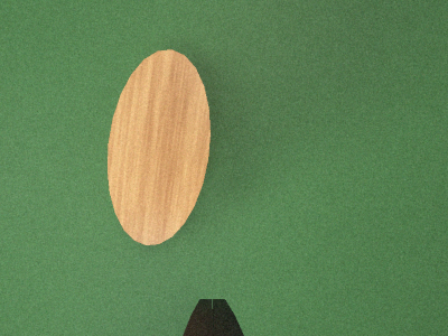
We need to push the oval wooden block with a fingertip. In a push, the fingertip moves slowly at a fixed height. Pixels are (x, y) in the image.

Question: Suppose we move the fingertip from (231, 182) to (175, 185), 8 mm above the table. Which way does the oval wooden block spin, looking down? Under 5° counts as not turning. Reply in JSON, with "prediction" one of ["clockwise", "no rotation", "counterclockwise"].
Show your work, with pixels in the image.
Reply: In the image, it goes mostly left.
The center of mass is at (161, 152).
The push's line passes below the center of mass.
Pushing left, below the center of mass, turns it clockwise.
Answer: {"prediction": "clockwise"}
